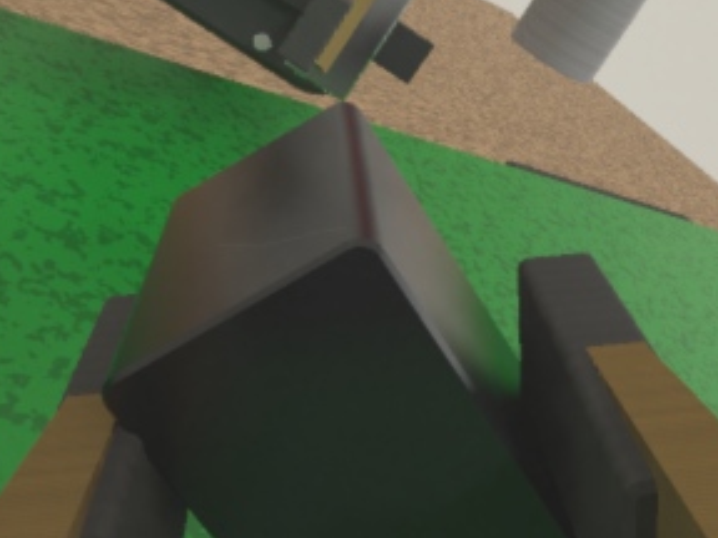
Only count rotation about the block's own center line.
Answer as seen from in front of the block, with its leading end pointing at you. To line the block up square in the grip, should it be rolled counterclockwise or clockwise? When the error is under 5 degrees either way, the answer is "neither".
counterclockwise

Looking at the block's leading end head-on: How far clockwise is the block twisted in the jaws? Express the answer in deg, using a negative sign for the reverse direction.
27

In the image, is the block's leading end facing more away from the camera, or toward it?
away

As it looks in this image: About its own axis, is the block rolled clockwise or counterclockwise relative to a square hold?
counterclockwise
